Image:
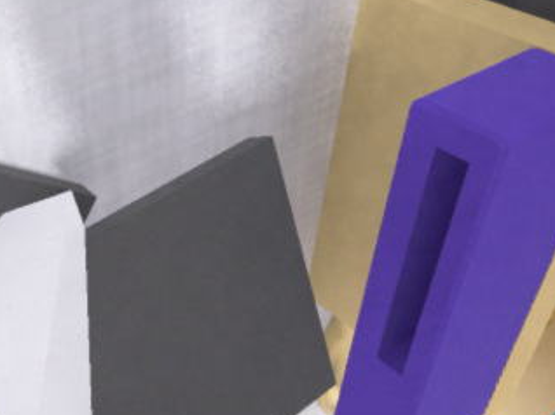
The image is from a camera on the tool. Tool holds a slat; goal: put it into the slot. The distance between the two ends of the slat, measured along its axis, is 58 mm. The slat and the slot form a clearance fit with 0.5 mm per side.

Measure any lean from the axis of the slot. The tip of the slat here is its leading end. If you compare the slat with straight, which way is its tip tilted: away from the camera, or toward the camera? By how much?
Away from the camera, 4 degrees

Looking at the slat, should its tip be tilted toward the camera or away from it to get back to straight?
toward

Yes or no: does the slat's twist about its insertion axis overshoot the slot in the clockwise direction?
No

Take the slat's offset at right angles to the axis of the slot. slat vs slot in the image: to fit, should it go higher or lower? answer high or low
low

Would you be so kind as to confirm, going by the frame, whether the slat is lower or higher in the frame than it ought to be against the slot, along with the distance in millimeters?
Higher, 11 mm

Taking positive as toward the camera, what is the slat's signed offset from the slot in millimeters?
-2 mm

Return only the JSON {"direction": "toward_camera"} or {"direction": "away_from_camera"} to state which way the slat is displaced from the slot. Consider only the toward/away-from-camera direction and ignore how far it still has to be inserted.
{"direction": "away_from_camera"}

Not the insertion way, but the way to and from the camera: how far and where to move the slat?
2 mm closer to the camera

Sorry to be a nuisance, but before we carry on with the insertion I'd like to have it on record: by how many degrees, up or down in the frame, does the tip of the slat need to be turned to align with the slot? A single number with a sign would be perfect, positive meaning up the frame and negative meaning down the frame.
-6°

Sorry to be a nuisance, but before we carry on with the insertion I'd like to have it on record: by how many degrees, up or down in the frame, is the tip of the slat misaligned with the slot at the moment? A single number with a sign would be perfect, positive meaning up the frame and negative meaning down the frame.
+6°
